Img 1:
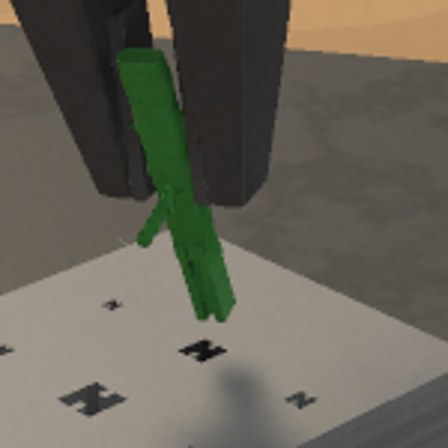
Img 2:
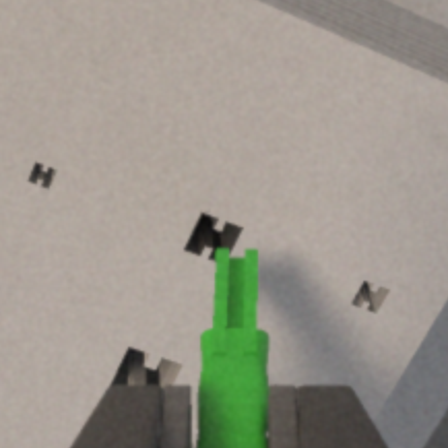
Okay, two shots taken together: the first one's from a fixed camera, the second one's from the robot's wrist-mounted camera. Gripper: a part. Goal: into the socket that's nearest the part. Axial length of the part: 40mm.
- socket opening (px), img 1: (203, 350)
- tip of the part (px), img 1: (217, 311)
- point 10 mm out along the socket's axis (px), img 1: (201, 279)
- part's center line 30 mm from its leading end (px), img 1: (159, 121)
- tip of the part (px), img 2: (237, 262)
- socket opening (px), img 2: (213, 239)
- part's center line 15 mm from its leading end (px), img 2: (233, 388)
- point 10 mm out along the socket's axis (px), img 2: (219, 288)
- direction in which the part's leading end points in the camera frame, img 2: [0.02, -0.66, 0.75]
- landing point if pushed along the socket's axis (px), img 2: (232, 235)
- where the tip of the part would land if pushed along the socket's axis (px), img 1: (218, 352)
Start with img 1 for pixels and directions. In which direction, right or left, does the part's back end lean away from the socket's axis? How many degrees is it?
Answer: left, 12°
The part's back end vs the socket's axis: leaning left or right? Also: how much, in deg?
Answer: left, 12°
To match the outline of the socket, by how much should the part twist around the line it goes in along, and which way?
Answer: Clockwise, 25°.
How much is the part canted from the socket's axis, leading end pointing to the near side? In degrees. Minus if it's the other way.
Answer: -13
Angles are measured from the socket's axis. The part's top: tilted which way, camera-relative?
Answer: Toward the camera.
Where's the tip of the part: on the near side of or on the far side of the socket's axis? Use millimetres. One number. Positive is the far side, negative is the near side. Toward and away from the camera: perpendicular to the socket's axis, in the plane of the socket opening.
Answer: -0.5
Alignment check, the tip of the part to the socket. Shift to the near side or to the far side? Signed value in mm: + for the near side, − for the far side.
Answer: -0.5
